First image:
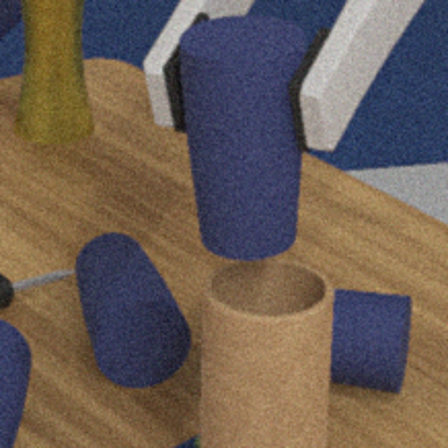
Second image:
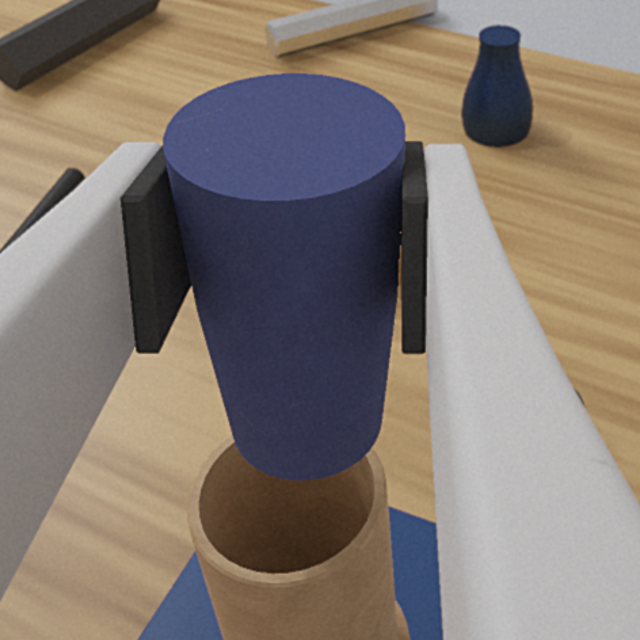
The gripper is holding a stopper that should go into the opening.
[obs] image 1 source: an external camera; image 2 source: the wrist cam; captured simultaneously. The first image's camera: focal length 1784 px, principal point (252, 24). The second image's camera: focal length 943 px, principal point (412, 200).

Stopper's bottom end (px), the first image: (248, 237)
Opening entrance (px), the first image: (268, 287)
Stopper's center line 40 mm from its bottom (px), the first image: (242, 58)
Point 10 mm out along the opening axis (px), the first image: (270, 244)
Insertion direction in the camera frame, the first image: [-0.03, 0.94, 0.34]
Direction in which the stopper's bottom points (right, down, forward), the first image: [0.03, 0.93, 0.37]
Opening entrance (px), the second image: (287, 491)
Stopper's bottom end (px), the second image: (307, 418)
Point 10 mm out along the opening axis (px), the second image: (278, 447)
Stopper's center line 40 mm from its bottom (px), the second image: (288, 165)
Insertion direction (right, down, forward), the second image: [0.03, 0.78, 0.63]
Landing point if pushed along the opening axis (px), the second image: (315, 473)
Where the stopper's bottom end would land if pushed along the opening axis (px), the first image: (247, 289)
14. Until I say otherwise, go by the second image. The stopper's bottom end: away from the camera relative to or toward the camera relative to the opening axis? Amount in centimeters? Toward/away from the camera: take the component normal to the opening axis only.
Away, 0.19 cm
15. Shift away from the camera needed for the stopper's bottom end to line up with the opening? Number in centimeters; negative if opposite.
-0.19
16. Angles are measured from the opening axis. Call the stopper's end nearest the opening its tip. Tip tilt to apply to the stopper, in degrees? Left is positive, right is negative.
-3°
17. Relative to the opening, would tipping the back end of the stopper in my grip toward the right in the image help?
No
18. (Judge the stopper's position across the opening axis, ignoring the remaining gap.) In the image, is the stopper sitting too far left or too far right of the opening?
Right
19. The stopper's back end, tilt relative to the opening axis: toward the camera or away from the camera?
Away
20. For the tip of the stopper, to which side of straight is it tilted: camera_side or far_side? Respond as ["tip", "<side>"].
["tip", "camera_side"]
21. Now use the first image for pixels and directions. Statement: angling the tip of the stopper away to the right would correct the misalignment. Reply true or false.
false
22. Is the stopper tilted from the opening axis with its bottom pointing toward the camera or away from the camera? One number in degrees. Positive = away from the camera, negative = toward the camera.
2
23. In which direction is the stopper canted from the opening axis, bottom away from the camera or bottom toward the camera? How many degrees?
Away, 2°
